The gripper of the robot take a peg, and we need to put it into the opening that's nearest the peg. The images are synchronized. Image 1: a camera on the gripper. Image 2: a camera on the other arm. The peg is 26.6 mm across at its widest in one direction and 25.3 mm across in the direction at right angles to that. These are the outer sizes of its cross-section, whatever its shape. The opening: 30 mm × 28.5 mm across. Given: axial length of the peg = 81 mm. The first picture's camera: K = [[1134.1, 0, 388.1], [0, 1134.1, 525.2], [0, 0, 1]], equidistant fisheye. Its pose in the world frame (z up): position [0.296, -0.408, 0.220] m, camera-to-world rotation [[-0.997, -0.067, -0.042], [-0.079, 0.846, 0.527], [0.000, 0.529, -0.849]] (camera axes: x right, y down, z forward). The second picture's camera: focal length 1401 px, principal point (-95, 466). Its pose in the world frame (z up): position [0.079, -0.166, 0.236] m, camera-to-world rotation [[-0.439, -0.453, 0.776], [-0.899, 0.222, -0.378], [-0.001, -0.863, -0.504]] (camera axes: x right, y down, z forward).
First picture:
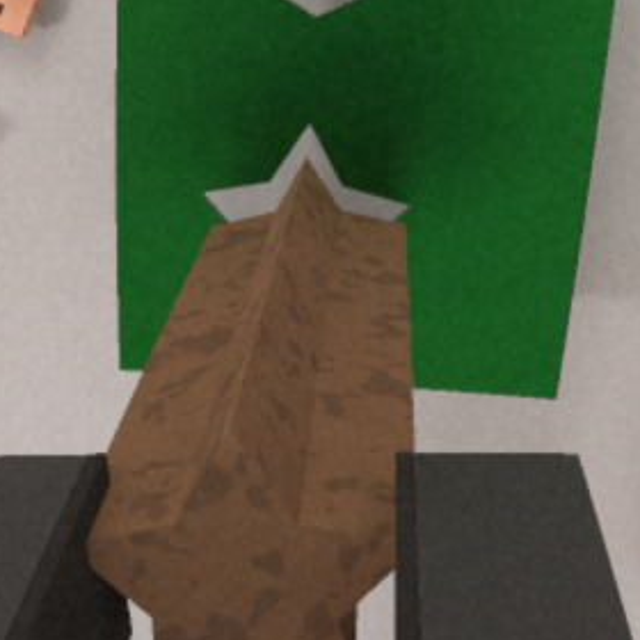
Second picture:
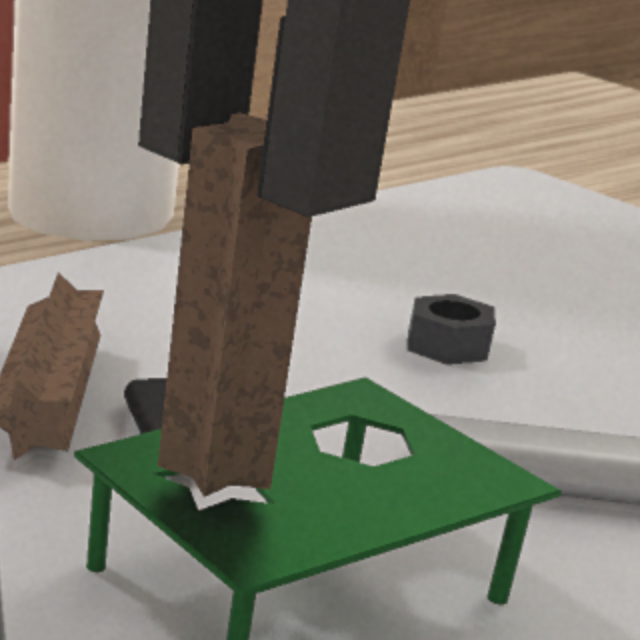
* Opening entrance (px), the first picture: (303, 231)
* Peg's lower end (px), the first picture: (309, 253)
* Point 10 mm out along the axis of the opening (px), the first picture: (298, 253)
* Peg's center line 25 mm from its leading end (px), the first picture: (295, 318)
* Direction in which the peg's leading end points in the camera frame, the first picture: [0.00, -0.53, 0.85]
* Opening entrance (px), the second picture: (219, 479)
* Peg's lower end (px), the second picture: (217, 469)
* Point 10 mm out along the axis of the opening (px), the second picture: (223, 442)
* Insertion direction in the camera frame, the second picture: [0.00, 0.86, 0.50]
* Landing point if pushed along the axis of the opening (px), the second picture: (215, 483)
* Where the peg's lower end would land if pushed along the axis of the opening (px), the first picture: (310, 245)
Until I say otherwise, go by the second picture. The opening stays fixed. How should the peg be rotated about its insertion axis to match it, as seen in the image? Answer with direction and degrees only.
clockwise 5 degrees
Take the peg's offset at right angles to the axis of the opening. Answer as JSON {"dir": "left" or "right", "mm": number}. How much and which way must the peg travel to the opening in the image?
{"dir": "right", "mm": 1}
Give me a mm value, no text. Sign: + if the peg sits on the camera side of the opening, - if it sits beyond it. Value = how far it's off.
2
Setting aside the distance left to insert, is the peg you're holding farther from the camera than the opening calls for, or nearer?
Nearer
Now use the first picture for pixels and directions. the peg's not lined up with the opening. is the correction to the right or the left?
to the left
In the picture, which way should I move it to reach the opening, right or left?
left
